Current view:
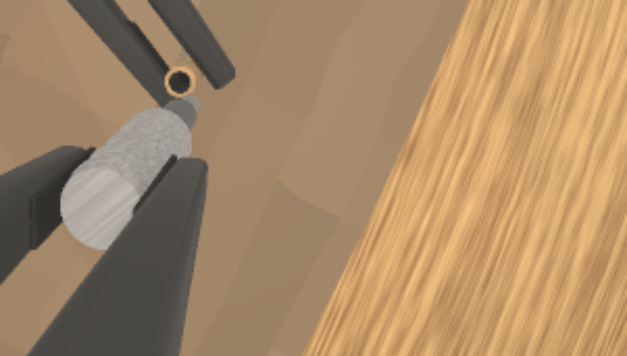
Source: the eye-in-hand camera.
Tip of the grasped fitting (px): (189, 103)
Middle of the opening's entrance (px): (179, 82)
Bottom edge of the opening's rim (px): (180, 92)
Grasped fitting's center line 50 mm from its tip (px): (146, 154)
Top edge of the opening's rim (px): (179, 71)
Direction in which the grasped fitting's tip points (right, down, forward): [0.08, -0.25, 0.97]
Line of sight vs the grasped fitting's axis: 15°

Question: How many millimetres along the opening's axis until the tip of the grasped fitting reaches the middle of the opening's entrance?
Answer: Hard to tell when looking along the axis: about 0 to 19 mm. A look from the side would help.
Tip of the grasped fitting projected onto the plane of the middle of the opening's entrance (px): (190, 102)
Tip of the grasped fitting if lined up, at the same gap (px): (178, 83)

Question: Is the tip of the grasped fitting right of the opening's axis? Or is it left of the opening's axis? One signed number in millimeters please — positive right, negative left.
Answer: 2.8

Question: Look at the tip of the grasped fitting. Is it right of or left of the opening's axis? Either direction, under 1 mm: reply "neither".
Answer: Right

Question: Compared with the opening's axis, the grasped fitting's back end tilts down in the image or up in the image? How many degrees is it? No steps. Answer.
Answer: Down, 1°

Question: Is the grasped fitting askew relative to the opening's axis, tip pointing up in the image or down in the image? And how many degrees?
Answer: Up, 1°

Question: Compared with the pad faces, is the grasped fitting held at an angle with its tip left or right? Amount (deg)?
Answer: Right, 1°

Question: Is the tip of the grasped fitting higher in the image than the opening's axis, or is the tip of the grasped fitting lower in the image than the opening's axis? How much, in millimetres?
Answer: Lower, 5.5 mm

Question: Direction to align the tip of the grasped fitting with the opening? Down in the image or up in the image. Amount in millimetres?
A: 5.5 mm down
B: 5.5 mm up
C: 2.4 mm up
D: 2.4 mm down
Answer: B
